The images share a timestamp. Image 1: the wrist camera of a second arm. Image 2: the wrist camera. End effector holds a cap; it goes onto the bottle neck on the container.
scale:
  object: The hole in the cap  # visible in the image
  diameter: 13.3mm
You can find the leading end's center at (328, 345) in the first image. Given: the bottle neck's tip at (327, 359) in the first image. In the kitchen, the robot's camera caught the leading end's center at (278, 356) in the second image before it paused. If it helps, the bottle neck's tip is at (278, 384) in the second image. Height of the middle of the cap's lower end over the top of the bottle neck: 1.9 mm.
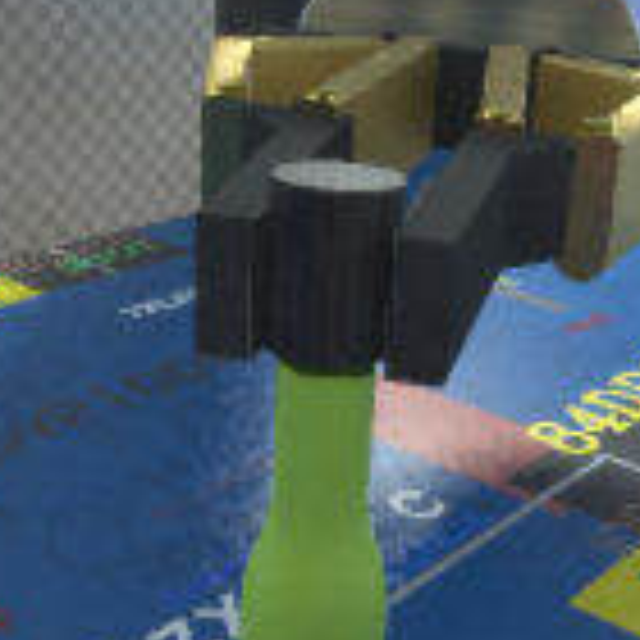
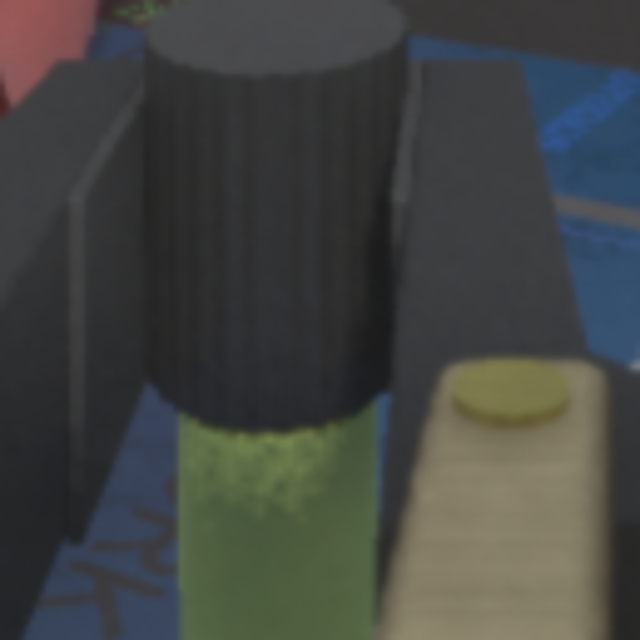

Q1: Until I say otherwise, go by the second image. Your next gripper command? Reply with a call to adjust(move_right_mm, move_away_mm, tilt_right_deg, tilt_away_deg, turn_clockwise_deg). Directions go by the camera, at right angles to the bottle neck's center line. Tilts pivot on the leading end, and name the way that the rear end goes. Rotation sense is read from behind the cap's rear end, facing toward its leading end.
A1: adjust(0.0, 0.1, 0, 3, 0)
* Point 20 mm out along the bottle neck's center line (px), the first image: (335, 209)
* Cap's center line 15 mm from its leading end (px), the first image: (335, 232)
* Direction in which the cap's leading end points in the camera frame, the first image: [-0.07, 0.96, 0.27]
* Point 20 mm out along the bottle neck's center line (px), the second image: (278, 83)
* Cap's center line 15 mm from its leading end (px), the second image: (277, 134)
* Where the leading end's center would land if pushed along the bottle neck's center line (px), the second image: (278, 385)
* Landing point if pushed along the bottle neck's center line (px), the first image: (327, 359)
